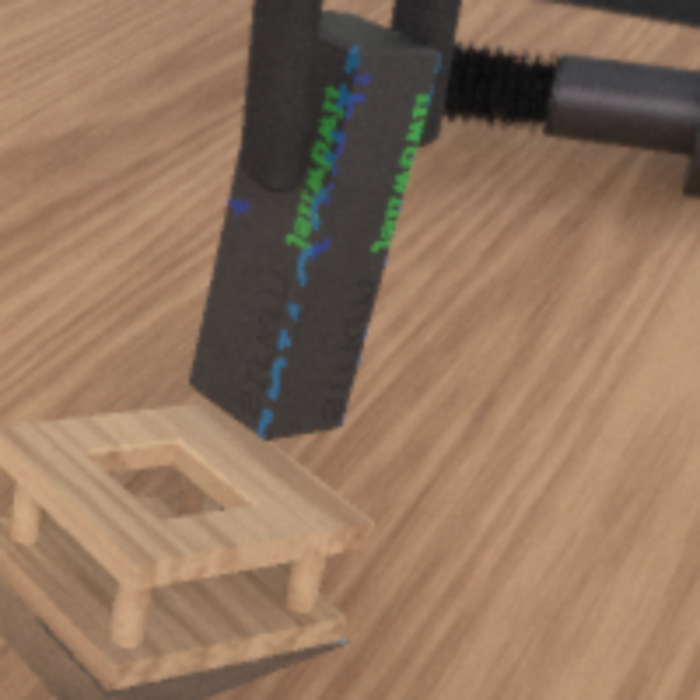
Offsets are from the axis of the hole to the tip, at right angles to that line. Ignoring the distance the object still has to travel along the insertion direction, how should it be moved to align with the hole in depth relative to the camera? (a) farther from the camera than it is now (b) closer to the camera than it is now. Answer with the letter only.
a
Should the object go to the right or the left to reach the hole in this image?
The left
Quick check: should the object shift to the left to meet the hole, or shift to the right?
It should shift to the left.
